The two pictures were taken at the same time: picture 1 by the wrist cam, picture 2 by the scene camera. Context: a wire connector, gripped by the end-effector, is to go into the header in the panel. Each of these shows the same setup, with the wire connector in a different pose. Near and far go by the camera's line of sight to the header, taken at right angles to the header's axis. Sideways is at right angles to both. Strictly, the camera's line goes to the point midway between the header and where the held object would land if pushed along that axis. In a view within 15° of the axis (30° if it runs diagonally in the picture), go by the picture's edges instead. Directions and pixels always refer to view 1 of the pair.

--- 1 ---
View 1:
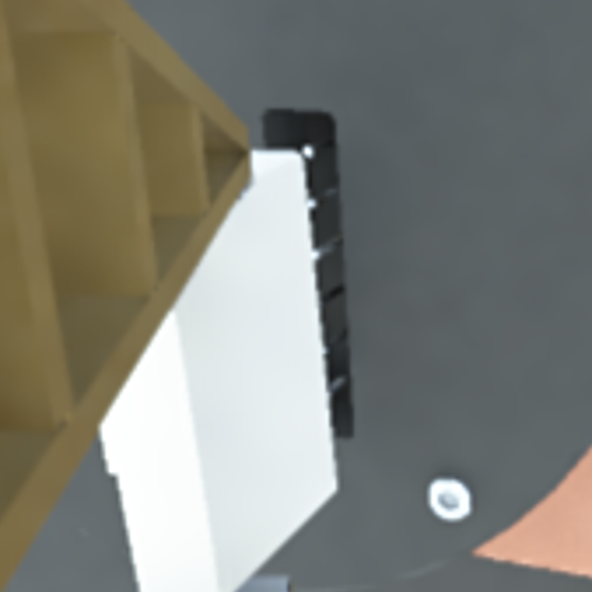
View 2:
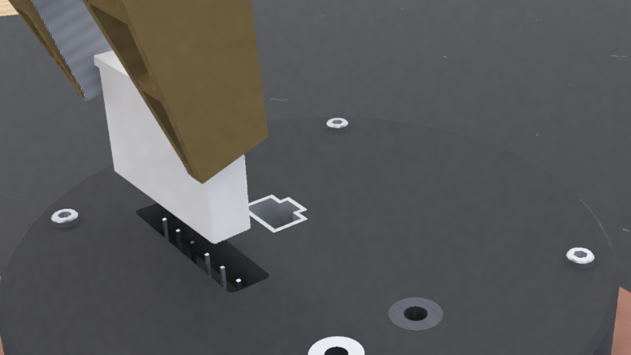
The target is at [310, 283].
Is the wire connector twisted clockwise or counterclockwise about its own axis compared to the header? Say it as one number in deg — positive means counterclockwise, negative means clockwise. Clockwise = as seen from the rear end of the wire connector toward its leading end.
2
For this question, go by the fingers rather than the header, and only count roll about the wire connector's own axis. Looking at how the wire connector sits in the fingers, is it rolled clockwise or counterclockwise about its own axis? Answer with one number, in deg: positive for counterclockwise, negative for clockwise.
2
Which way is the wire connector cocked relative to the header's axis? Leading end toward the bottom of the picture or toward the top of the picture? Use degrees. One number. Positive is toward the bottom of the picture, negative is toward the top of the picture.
0

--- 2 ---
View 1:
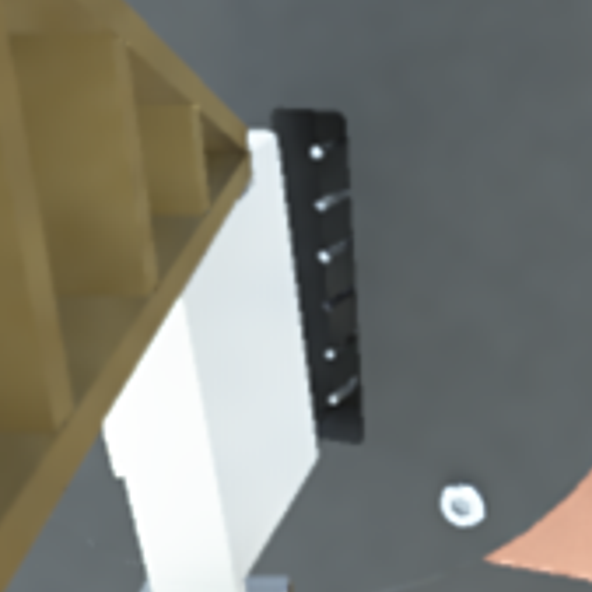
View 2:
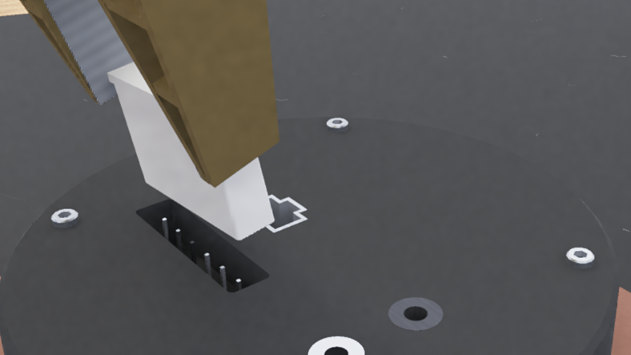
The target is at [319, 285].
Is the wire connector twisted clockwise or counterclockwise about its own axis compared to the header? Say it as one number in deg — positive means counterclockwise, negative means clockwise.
0
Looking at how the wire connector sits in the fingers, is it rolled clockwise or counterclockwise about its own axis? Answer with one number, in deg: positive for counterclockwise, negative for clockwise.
0
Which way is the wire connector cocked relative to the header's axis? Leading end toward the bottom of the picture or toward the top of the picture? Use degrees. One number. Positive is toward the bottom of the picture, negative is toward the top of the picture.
-9

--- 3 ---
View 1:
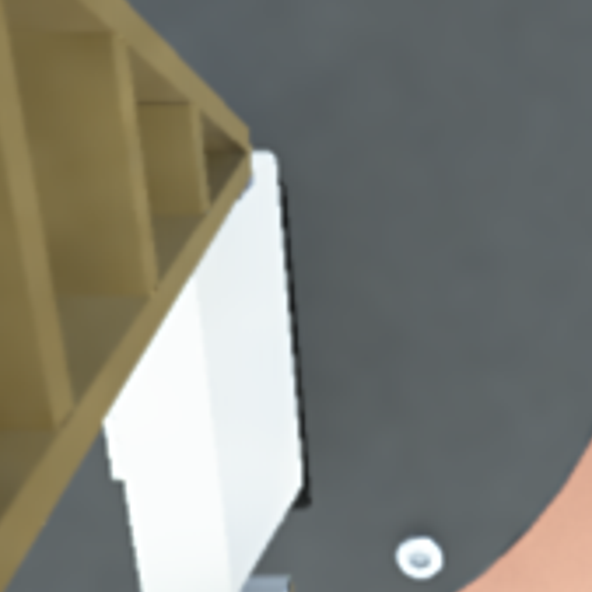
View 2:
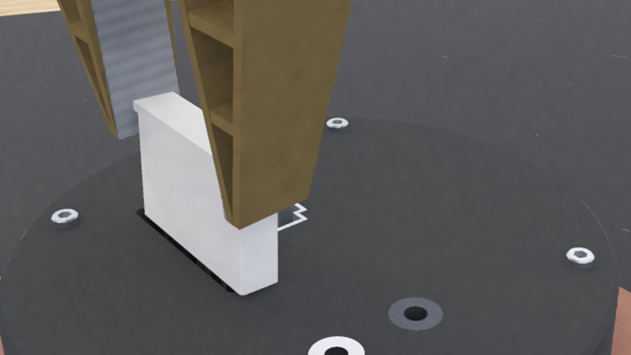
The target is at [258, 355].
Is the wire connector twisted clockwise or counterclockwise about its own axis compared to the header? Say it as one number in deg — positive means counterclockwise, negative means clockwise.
0
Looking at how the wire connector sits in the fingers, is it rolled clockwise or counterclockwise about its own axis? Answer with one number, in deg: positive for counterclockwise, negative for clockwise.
0
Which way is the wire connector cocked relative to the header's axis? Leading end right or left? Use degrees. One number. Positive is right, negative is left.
3

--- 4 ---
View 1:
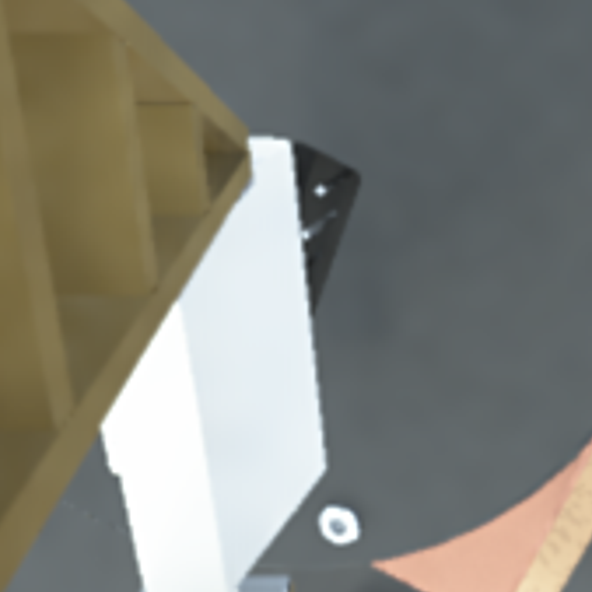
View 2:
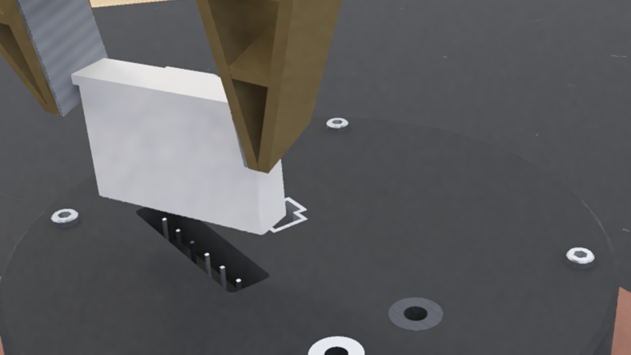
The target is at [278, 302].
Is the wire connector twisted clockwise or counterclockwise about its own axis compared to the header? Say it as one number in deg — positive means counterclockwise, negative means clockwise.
24
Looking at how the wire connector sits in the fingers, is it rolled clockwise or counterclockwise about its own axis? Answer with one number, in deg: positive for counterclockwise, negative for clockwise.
0
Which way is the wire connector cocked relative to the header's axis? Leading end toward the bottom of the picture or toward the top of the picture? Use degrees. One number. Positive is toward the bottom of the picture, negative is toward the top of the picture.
-2
